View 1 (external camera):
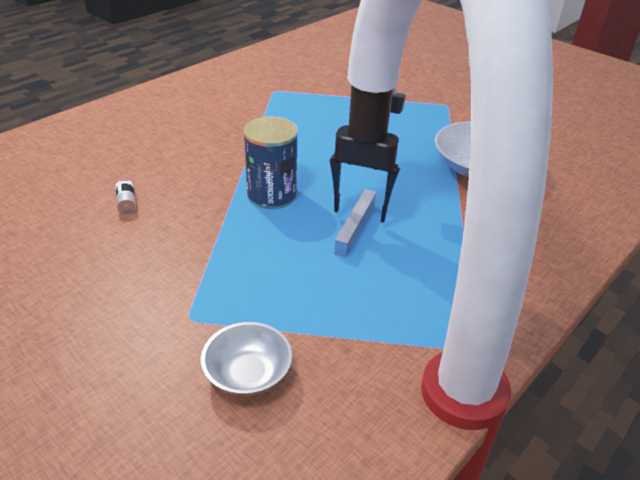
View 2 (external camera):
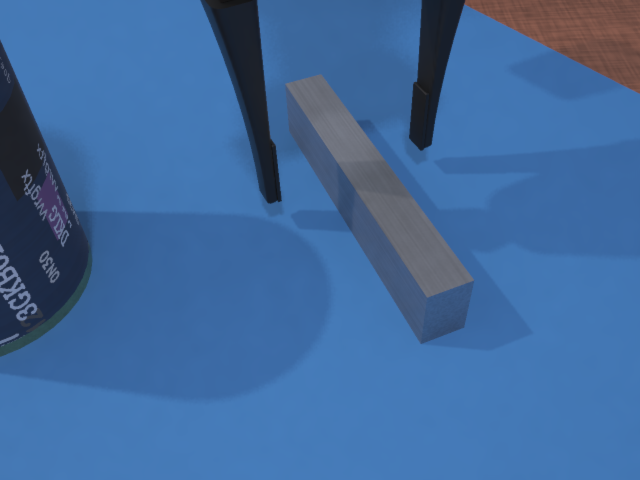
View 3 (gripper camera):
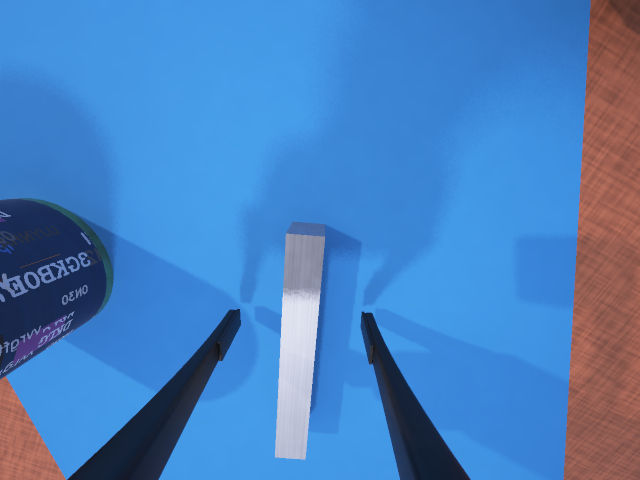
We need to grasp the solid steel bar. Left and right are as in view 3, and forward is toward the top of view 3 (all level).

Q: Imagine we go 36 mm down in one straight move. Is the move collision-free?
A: No.
